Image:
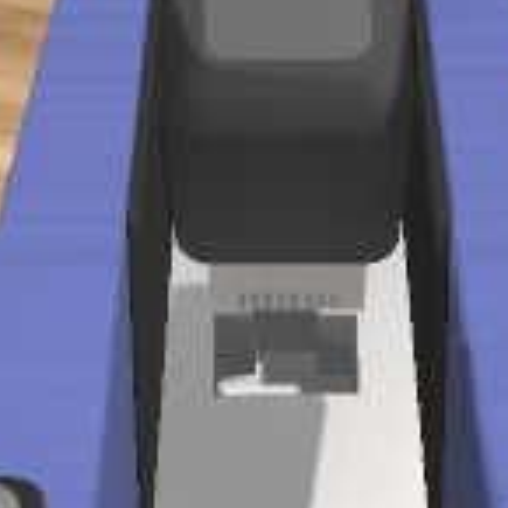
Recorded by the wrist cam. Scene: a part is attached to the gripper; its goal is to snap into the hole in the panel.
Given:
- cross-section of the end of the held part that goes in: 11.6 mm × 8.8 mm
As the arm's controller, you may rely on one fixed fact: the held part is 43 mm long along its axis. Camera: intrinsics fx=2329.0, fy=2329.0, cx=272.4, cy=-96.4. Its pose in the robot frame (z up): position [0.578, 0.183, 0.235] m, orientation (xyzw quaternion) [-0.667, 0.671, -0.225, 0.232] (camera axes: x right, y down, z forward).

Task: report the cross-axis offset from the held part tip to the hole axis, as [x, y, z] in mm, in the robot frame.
[0.1, 0.2, 0.0]
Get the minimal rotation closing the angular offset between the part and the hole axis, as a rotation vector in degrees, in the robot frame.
[0, 0, 0]
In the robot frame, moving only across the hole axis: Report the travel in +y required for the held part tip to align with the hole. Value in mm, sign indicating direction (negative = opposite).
0.2
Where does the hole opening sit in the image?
x=285, y=353
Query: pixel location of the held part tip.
x=287, y=271
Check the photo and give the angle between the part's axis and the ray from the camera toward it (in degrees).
22
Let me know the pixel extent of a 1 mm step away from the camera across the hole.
11.4
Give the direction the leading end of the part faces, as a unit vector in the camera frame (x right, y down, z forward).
[0.00, 0.52, 0.86]
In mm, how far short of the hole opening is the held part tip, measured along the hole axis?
18.2 mm
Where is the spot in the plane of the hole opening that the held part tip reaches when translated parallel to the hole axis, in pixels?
x=288, y=354
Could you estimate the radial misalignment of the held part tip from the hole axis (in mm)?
0.3
